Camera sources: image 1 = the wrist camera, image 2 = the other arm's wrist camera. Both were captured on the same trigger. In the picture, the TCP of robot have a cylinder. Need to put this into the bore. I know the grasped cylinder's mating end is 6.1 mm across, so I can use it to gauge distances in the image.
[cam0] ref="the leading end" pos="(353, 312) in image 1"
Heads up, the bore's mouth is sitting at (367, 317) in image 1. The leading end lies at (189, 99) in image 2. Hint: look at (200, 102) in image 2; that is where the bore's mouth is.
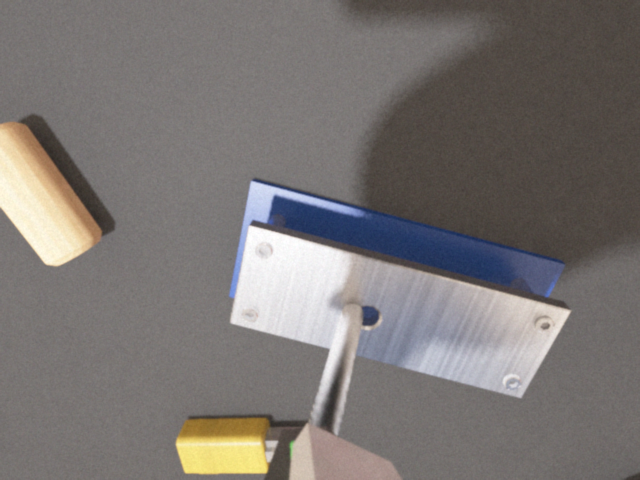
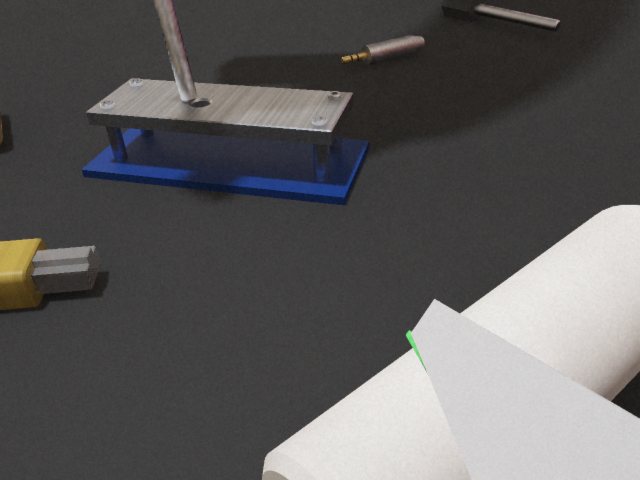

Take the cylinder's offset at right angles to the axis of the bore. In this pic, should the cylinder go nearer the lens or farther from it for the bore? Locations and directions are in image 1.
Farther
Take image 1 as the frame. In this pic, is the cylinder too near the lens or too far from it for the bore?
Too near
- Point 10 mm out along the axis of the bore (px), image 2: (195, 75)
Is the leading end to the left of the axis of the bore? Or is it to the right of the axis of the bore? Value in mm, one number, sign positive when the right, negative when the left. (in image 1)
-4
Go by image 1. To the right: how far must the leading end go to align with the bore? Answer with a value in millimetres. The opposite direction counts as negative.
4
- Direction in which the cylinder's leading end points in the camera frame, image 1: [0.19, -0.33, 0.92]
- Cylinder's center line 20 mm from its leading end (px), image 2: (174, 43)
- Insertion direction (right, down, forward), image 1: [0.08, -0.40, 0.91]
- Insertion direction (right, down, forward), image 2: [0.04, 0.81, 0.59]
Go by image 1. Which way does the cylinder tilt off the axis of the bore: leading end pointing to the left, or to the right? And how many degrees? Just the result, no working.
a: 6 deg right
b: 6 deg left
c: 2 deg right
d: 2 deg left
a
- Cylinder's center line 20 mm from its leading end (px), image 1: (342, 352)
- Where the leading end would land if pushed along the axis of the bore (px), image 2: (190, 100)
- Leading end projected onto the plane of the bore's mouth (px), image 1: (353, 311)
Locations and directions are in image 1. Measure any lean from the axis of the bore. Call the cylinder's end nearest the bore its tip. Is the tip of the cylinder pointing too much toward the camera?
No
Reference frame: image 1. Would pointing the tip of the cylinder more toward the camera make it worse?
No
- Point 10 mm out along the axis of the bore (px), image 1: (368, 339)
